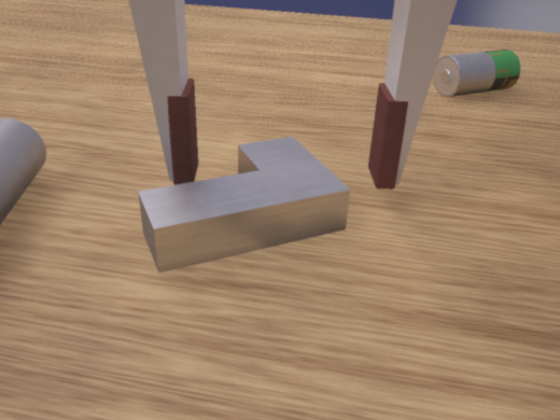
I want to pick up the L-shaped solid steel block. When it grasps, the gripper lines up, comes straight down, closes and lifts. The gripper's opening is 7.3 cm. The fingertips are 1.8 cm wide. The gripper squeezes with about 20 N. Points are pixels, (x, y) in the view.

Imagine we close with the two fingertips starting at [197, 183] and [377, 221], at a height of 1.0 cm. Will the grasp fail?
No
